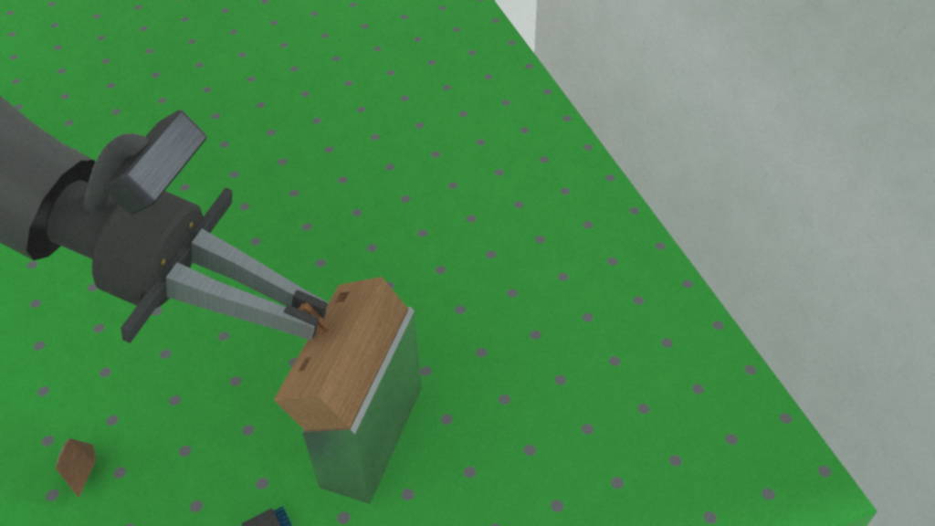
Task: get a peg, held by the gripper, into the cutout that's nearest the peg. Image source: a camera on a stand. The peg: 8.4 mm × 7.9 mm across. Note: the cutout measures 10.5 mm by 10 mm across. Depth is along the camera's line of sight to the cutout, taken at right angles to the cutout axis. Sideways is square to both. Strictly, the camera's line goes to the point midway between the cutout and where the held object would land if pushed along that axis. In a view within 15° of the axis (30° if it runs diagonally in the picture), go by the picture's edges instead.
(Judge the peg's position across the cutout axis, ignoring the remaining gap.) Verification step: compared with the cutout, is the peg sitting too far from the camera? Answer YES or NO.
NO
